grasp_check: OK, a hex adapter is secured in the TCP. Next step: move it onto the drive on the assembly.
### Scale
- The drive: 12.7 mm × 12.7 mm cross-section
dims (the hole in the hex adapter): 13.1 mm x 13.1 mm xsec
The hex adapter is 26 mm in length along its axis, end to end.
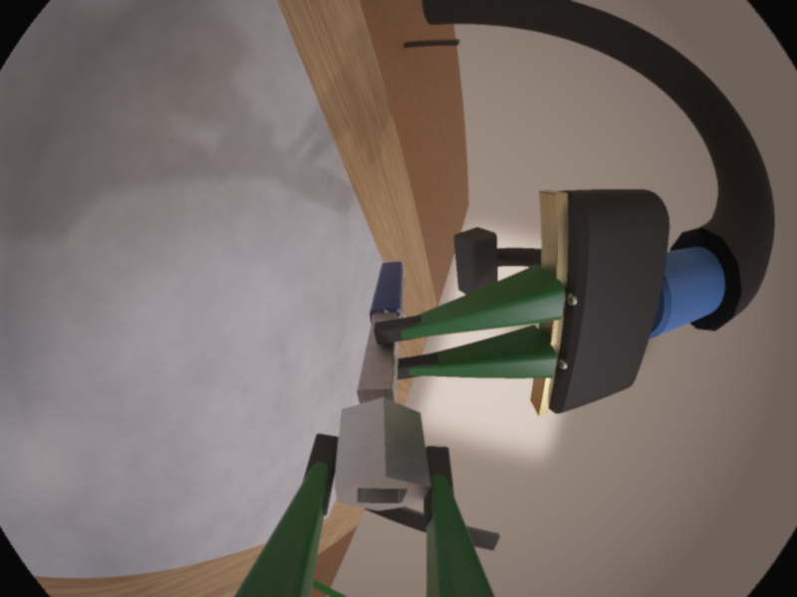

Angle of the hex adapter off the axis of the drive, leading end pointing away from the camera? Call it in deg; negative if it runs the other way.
-5
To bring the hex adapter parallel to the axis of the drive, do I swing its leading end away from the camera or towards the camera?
Away
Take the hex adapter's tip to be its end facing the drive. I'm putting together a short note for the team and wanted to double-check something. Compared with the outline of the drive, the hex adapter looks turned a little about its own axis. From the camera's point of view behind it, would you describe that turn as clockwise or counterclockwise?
Clockwise
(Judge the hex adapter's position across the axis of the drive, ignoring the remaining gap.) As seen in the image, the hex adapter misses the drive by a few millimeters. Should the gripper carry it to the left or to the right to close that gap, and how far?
To the left, 1.9 mm
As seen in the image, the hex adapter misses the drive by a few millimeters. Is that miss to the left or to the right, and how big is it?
To the right, 1.9 mm
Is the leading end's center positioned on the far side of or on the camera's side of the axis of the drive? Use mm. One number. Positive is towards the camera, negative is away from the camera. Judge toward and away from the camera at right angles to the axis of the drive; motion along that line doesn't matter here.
+0.5
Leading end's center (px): [379, 423]
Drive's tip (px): [376, 402]
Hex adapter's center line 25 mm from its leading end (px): [381, 493]
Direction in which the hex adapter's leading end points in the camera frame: [-0.05, -0.51, 0.86]
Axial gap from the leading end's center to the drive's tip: 10.3 mm
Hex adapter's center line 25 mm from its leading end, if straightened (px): [373, 489]
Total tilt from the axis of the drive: 7°
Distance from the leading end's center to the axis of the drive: 1.9 mm
